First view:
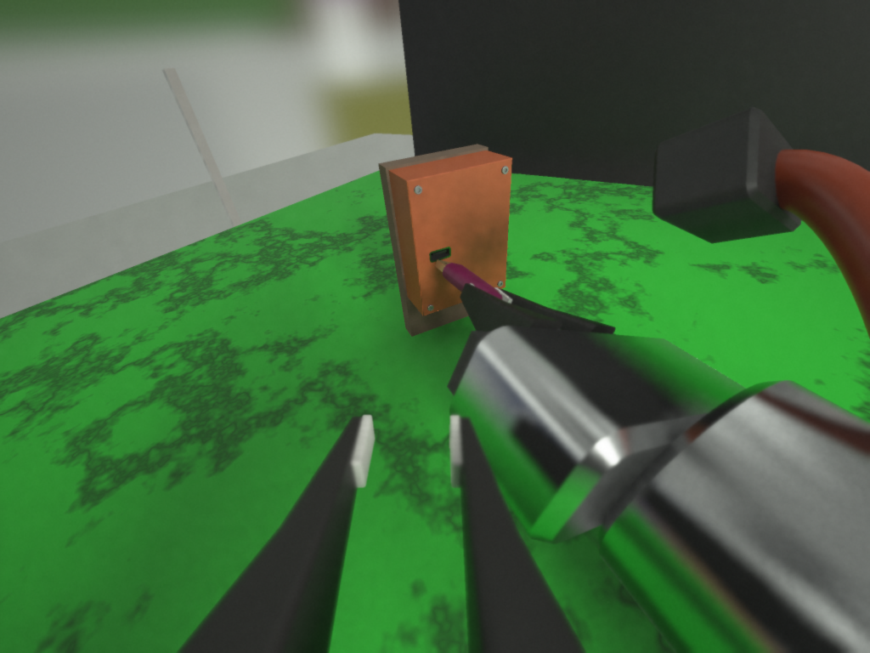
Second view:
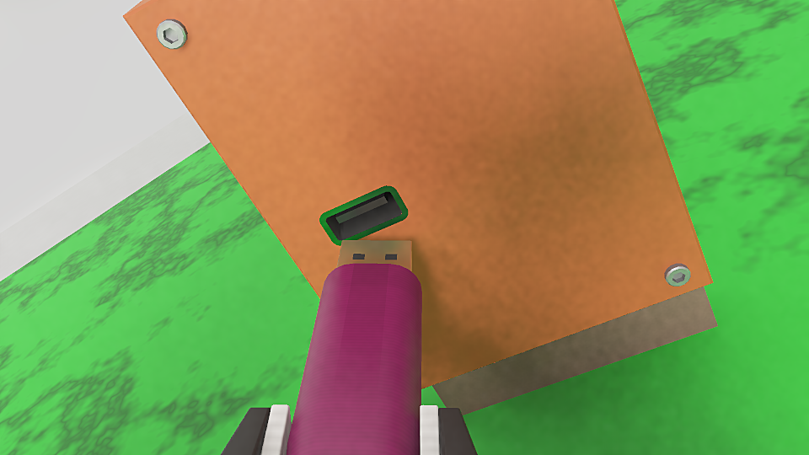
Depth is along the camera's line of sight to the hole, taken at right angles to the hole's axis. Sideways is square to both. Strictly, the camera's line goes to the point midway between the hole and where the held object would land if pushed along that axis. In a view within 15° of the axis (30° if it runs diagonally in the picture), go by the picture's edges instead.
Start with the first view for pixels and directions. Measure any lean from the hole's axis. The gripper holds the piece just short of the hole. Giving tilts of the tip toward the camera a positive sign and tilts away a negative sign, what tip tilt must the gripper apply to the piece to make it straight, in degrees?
+2.1°

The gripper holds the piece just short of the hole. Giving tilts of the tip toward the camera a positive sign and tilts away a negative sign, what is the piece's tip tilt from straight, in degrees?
-2.1°

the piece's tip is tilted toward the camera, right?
no

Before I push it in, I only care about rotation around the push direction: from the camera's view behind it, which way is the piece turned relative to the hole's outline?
Clockwise

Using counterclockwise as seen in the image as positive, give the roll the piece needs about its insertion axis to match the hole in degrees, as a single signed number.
26.5

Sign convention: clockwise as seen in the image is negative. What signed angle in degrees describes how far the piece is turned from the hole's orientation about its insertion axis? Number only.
-26.5

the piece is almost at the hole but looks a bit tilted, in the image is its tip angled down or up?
its tip is angled down.

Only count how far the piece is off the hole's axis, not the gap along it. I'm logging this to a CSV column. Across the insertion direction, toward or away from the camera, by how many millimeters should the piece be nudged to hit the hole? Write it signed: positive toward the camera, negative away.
4.0

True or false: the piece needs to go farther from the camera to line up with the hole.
False

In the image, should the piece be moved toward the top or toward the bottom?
Top

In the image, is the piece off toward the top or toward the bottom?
Bottom
